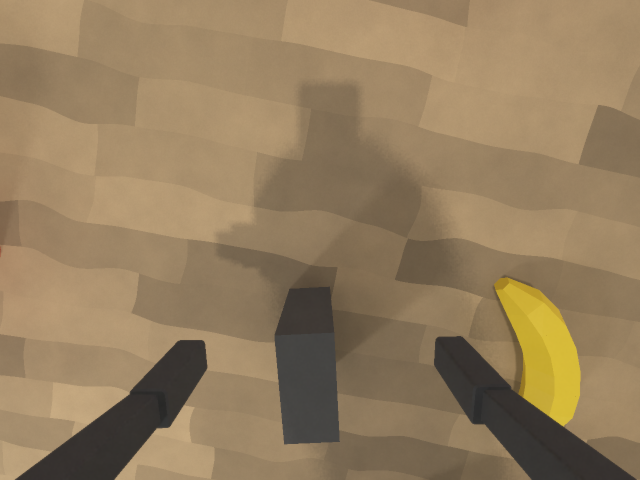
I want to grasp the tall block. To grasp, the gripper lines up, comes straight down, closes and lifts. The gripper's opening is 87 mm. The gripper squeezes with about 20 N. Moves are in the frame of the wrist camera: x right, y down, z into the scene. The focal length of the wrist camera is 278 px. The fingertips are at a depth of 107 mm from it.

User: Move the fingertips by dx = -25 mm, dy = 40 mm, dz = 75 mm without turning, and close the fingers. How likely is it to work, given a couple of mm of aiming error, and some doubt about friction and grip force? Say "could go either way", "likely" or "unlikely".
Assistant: likely
